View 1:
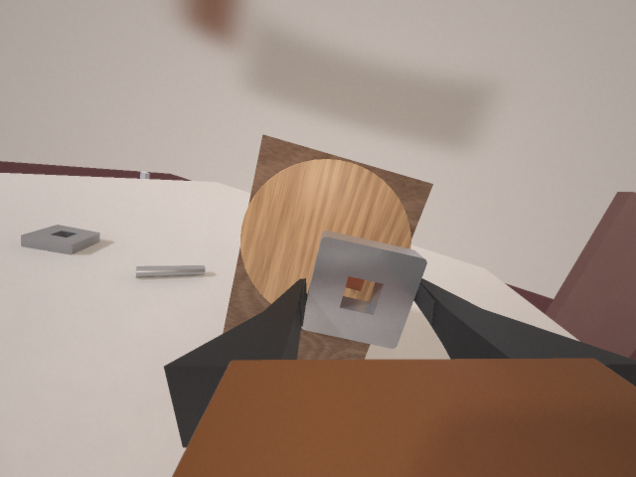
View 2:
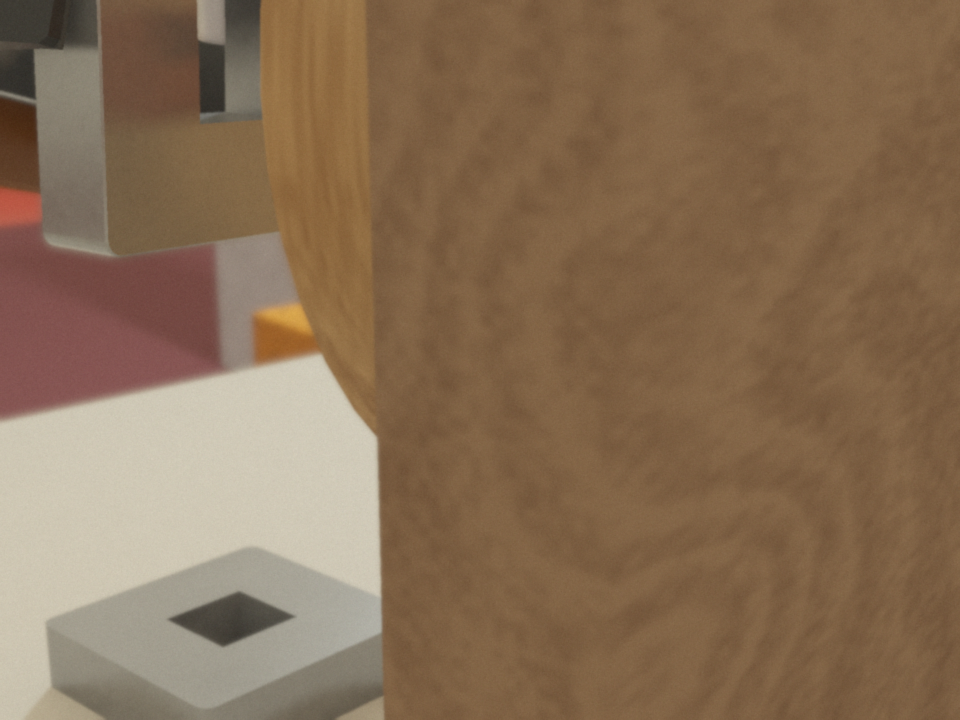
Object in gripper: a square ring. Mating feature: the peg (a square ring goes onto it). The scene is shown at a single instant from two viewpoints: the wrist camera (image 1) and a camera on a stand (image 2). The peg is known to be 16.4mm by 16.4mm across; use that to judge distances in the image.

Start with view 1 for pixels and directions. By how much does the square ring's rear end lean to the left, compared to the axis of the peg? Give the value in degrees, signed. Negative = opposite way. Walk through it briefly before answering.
Leading end at (357, 284)
10 mm back along its center line: (360, 292)
If it were straight, that would be at (360, 292)
The difference has a component of 0.0 px to the right
At about 2.0 px/mm, that's 0.0 / 2.0 = 0.0 mm
Its rear end leans asin(0.0 / 10) = 0° that way
Answer: 0
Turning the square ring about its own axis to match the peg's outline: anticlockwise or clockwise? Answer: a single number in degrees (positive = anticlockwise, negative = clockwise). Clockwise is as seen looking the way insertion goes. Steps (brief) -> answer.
Across its leading end, its midline runs from (312, 274) to (403, 294)
Matched to the peg, that would run from (312, 272) to (402, 296)
So it's rolled about 3° anticlockwise
Answer: -3
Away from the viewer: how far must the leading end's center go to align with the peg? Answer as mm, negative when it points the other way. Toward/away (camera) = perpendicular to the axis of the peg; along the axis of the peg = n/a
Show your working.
View 1: leading end at (357, 284), peg at (352, 277)
View 2: leading end at (245, 57), peg at (310, 70)
Let g be the gap along the axis, d the offset away from view 1's camera, and s the offset to the right in view 1
s ≈ 2.0 mm
In view 1 it looks 4.3 mm out along the axis: 0.42 g + 0.91 d - 0.01 s = 4.3
In view 2 it looks 9.1 mm out along the axis: 0.73 g + 0.29 d + 0.62 s = 9.1
Solving: g = 10.9 mm, d = -0.3 mm
Answer: 0.3
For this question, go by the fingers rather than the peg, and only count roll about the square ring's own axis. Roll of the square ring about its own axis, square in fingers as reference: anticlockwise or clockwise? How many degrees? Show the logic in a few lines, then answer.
Across its leading end, its midline runs from (312, 274) to (403, 294)
Square in the fingers, that would run from (310, 285) to (405, 283)
So it's rolled about 15° clockwise
Answer: 15 deg clockwise
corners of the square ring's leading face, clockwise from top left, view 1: (322, 229), (418, 250), (389, 333), (302, 314)
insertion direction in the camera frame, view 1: [0.03, -0.26, 0.97]
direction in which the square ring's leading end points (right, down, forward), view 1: [0.03, -0.26, 0.97]
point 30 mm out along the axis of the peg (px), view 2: (161, 60)
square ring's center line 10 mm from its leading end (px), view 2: (195, 54)
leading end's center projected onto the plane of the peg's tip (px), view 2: (302, 61)
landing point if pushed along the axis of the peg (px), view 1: (355, 276)
